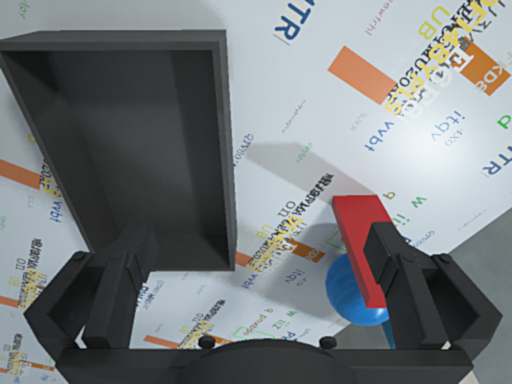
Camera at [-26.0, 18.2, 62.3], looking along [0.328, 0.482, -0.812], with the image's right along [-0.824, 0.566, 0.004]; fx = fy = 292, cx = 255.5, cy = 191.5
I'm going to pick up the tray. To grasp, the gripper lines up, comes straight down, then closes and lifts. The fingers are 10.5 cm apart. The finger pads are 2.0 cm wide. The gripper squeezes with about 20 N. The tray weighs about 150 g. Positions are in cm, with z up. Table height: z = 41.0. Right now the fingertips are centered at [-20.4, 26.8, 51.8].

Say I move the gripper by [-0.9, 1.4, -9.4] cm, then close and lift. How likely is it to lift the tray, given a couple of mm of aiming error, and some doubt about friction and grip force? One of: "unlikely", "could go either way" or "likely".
likely

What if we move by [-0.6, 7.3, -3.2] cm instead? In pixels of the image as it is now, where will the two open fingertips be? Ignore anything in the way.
[251, 262] and [401, 262]

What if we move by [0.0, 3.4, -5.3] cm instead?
[211, 211] and [362, 212]

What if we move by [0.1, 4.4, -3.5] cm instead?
[216, 239] and [374, 240]

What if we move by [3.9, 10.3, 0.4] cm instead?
[222, 350] and [371, 350]

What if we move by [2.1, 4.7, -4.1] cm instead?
[198, 246] and [346, 247]

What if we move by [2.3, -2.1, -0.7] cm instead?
[96, 218] and [304, 220]

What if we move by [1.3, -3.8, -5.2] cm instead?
[117, 143] and [295, 145]

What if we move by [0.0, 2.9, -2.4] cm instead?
[201, 236] and [373, 237]
